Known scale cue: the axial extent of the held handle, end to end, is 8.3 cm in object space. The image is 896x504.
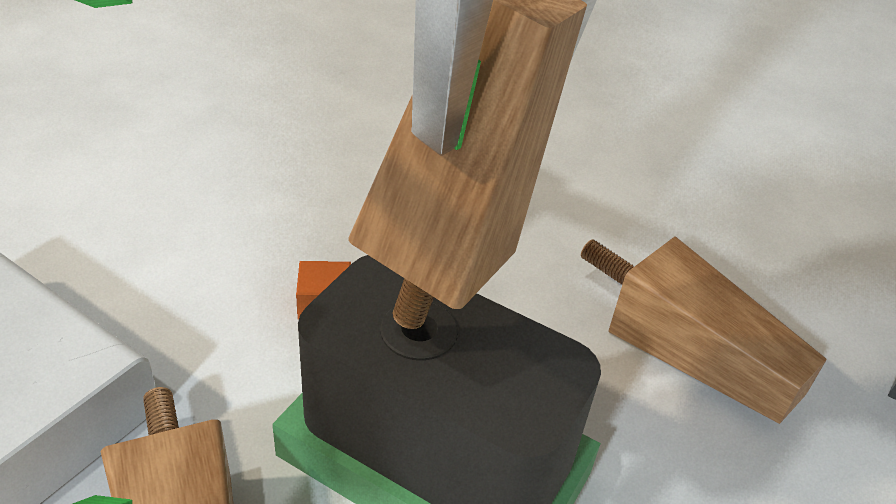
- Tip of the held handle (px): [408, 317]
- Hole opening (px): [419, 327]
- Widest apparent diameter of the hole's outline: 37 px
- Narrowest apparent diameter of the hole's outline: 27 px
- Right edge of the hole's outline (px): [437, 328]
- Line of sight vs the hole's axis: 42.4°
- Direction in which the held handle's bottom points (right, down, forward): [-0.28, 0.73, 0.62]
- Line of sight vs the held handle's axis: 46.2°
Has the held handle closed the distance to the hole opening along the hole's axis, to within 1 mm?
No
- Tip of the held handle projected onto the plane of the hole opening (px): [407, 339]
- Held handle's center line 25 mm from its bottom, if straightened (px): [413, 238]
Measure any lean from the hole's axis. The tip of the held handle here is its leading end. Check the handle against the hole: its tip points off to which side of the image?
Left
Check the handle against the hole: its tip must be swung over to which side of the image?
Right
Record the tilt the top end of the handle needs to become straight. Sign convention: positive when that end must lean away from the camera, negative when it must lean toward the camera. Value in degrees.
-2.1°
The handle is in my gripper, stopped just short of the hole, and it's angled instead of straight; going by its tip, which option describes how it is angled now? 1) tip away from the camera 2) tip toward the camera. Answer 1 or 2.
2
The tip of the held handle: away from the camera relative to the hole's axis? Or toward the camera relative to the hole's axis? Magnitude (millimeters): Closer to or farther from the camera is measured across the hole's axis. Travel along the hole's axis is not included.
4 mm toward
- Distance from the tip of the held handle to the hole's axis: 5 mm
